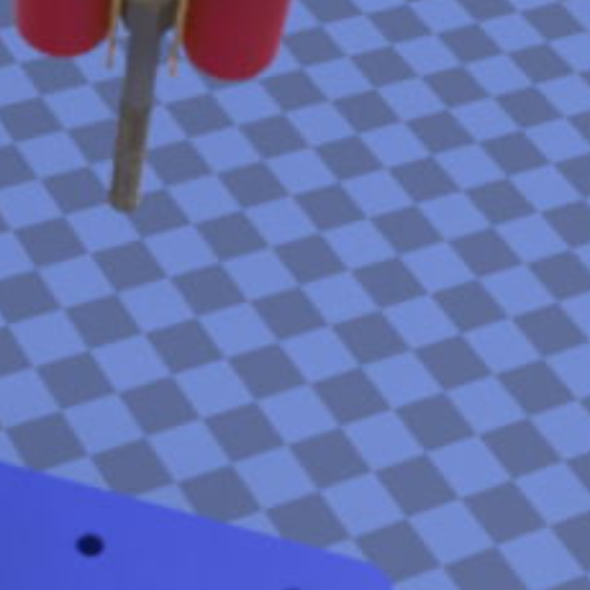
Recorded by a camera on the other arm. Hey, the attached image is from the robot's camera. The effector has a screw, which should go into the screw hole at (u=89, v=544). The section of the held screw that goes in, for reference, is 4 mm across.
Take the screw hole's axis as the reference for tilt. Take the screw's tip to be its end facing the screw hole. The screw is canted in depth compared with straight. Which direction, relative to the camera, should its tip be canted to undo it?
Toward the camera
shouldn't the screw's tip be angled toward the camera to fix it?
yes
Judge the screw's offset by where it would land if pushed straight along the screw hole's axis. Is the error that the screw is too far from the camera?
Yes
